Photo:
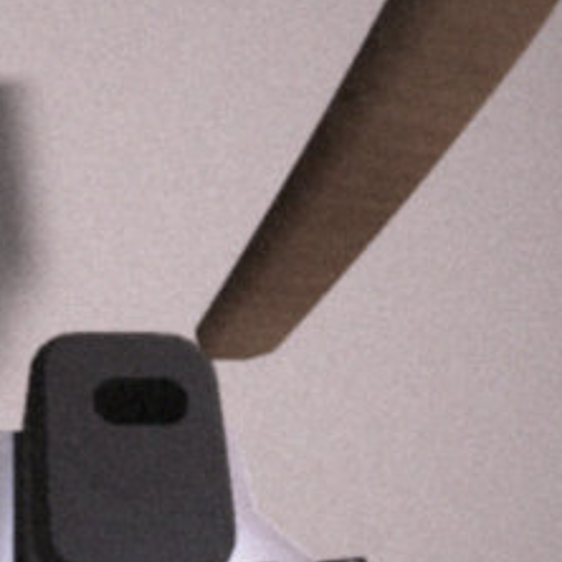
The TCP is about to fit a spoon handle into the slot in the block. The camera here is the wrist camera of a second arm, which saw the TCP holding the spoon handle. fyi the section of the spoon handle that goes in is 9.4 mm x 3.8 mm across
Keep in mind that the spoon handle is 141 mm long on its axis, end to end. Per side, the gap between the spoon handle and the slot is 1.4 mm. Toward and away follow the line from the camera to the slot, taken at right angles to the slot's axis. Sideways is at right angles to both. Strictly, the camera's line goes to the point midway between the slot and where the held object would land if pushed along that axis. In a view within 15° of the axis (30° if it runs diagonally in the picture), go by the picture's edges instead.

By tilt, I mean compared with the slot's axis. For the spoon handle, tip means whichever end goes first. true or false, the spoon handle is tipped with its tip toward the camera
false
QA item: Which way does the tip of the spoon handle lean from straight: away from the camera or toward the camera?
The tip leans 5° away from the camera.
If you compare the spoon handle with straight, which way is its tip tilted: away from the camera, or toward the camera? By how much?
Away from the camera, 5 degrees
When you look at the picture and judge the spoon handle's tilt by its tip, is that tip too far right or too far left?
The tip is too far left.
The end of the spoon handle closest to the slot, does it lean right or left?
It leans left.
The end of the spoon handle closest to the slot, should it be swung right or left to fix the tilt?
It should be swung right.
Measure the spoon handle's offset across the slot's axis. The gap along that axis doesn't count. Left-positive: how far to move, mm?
5.9 mm
